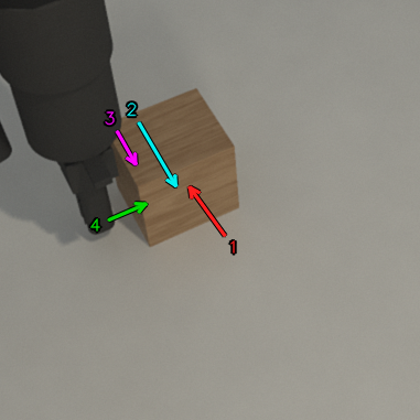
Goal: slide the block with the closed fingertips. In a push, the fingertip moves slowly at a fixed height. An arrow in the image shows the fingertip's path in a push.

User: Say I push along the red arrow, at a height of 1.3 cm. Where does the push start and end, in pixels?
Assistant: From (224, 235) to (190, 187)

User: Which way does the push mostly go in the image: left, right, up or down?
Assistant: up

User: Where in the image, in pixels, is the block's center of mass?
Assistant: (173, 167)

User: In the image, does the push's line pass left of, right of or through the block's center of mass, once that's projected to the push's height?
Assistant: Right of it

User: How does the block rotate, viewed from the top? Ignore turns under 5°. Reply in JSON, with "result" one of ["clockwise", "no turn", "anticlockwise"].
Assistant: {"result": "anticlockwise"}
